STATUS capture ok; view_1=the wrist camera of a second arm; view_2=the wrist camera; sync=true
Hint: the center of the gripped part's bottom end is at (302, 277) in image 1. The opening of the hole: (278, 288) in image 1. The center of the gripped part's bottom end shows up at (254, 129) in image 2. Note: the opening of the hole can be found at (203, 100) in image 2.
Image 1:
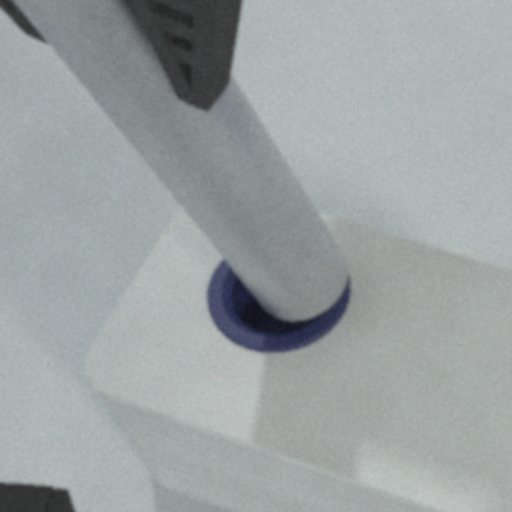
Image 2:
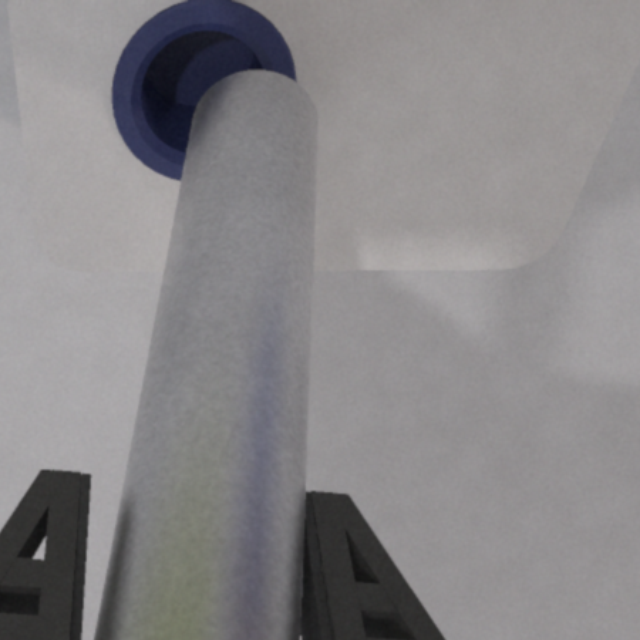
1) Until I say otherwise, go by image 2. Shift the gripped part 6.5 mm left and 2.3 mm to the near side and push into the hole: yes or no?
No. Tilt the gripped part's tail end 10 degrees right and 6 degrees to the near side, pivoting on its tip. Then make that move, and guide it straight in.
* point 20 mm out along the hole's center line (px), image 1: (257, 224)
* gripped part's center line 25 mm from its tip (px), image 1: (247, 201)
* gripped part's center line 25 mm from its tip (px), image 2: (241, 247)
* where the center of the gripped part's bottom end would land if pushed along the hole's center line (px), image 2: (249, 104)
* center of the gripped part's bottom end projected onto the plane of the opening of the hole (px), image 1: (309, 302)

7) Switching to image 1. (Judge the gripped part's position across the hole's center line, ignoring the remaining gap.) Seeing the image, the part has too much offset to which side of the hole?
The right

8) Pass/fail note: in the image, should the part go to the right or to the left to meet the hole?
To the left
